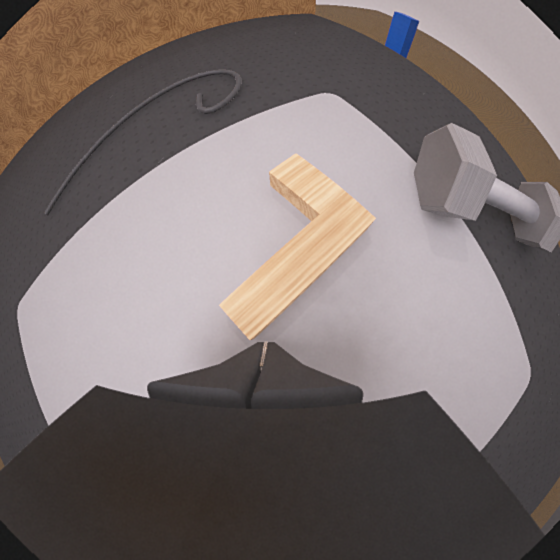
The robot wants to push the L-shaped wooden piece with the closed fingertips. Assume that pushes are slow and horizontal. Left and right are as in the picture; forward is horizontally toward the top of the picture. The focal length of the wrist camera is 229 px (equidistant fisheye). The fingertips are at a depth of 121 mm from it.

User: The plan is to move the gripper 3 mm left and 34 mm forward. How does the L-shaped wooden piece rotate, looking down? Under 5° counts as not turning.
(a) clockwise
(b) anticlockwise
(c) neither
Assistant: a
